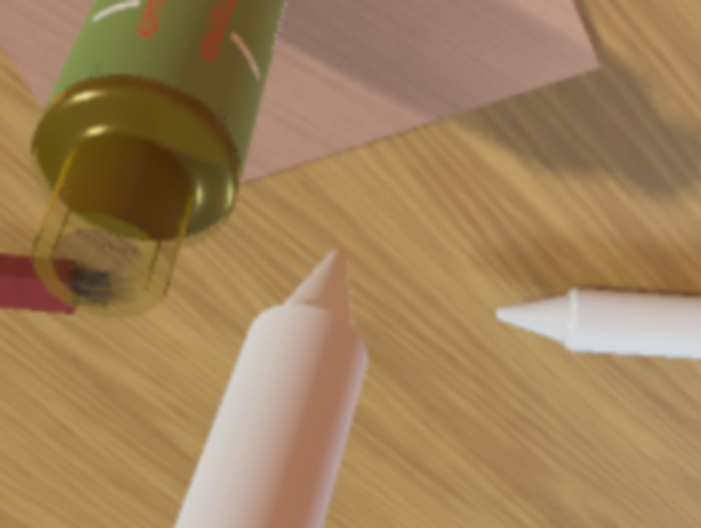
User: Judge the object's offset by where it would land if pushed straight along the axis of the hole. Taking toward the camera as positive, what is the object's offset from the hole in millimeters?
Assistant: 15.4 mm
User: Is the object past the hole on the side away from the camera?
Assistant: No
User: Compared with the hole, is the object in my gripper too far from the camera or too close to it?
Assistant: It's too close to the camera.
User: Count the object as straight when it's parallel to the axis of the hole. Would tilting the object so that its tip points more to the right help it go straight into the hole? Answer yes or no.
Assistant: no
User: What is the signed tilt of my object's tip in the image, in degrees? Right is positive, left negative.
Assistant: 7°
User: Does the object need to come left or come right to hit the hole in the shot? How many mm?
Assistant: Left, 31.0 mm
